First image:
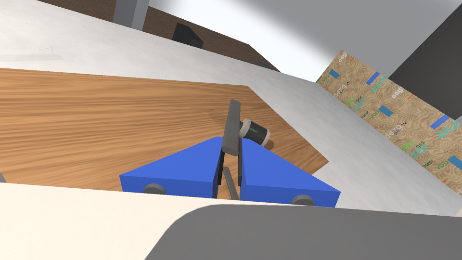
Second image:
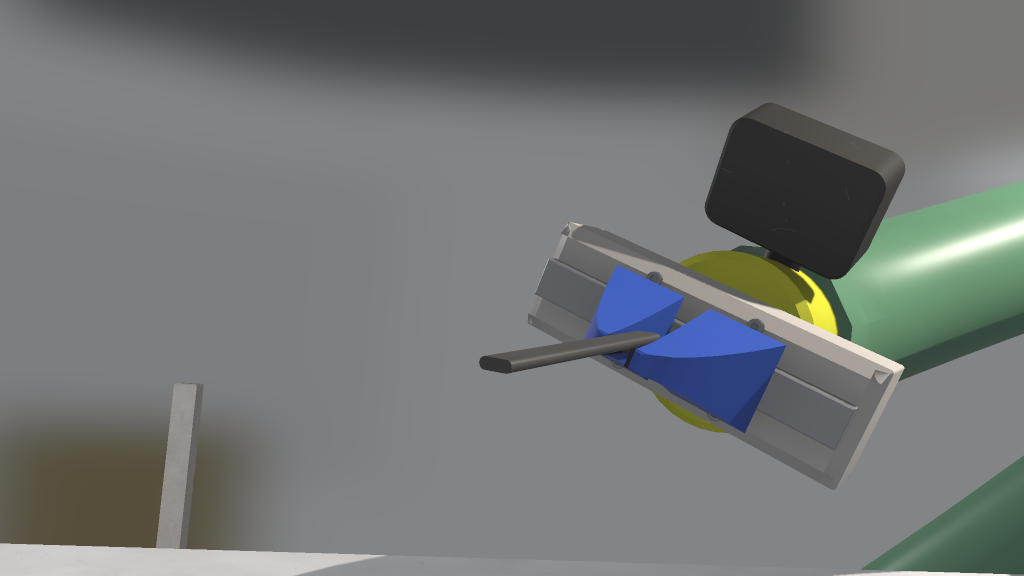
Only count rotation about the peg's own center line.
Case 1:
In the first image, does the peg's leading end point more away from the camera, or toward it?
away
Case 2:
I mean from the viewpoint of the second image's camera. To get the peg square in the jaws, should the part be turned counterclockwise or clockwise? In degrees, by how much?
clockwise, 18.3°
